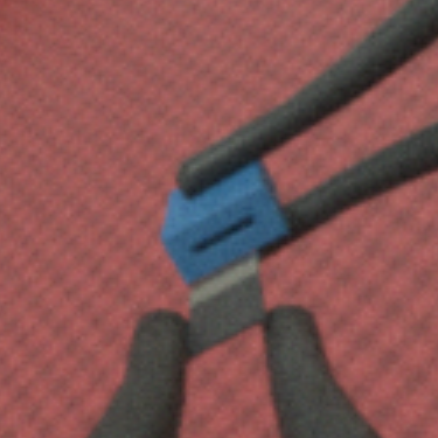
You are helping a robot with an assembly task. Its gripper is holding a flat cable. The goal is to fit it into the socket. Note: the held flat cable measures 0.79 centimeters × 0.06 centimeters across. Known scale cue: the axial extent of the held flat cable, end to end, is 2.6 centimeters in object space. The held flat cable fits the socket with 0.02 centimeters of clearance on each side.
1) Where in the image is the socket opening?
(224, 236)
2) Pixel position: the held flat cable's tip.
(224, 267)
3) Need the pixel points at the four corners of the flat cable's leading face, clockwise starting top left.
(191, 282), (254, 248), (257, 253), (193, 287)
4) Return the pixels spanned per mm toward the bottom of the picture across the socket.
8.0
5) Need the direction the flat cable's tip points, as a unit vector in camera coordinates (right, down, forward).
[0.01, -0.12, 0.99]
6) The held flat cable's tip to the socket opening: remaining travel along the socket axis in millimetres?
Hard to tell when looking along the axis: roughly 8 to 23 mm. A look from the side would help.
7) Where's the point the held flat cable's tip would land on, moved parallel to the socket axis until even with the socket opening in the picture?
(223, 235)
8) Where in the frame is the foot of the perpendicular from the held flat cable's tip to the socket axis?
(225, 268)
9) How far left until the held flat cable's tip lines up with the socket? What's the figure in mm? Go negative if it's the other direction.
-0.2
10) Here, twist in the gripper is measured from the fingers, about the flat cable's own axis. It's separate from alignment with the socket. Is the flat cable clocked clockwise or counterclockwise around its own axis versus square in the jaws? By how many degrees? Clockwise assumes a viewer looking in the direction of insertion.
27° counterclockwise
